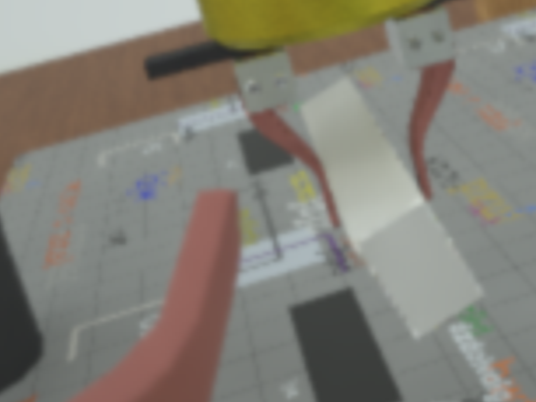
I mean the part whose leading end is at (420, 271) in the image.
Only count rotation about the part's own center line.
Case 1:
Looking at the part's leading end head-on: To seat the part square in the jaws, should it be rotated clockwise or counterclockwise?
clockwise
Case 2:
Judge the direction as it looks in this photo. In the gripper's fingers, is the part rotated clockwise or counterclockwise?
counterclockwise
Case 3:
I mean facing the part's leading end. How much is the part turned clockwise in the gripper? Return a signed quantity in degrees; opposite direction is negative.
-18
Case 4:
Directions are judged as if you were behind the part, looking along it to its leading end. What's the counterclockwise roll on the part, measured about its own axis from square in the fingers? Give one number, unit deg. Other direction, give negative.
-18
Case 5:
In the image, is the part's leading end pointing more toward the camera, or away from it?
toward
